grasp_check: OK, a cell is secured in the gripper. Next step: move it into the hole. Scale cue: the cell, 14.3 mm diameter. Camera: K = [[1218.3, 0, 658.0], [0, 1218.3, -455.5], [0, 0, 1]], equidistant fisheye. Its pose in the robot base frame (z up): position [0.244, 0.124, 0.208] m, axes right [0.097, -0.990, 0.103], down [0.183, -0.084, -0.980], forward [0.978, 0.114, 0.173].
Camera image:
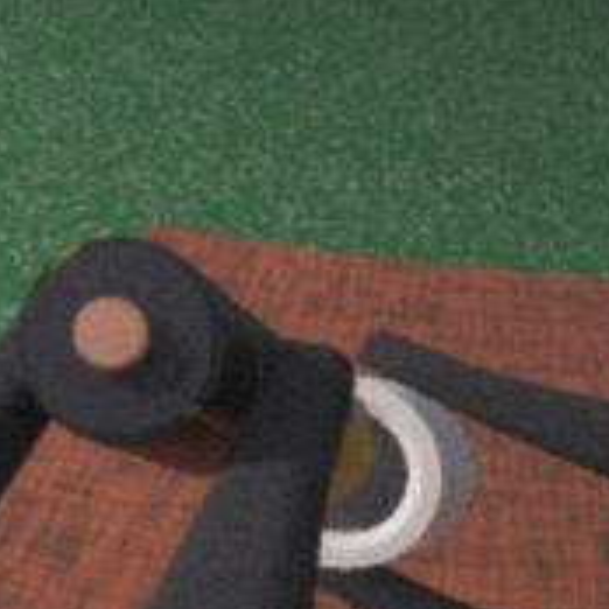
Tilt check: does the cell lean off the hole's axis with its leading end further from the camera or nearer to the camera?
further
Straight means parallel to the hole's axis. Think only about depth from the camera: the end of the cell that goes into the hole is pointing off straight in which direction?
Away from the camera
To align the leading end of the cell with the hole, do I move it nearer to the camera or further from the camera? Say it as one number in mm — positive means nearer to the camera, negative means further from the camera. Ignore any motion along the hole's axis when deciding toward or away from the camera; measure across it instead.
-0.7
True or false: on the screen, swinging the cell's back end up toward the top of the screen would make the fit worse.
True
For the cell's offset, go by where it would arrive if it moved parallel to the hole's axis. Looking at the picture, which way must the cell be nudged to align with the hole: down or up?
Down
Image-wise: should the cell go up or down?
Down
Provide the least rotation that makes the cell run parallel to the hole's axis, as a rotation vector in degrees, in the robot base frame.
[-1, -7, -1]
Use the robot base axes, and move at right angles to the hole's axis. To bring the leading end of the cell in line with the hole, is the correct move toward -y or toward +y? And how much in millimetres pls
0.3 mm -y
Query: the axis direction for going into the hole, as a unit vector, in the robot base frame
[0.86, 0.00, -0.52]
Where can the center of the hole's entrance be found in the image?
[336, 470]
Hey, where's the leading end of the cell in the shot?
[304, 439]
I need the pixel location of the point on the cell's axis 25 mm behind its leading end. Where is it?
[230, 401]
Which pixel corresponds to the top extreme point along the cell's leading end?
[301, 372]
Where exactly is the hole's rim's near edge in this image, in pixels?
[405, 468]
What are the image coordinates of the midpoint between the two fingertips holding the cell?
[191, 340]
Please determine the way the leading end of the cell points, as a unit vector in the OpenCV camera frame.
[-0.02, 0.75, 0.66]
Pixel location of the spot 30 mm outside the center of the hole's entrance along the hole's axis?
[240, 474]
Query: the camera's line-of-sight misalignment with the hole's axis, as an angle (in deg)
16
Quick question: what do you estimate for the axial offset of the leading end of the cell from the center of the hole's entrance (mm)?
12.8
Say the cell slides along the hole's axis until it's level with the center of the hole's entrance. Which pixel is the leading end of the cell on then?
[339, 440]
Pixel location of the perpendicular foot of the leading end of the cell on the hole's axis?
[300, 472]
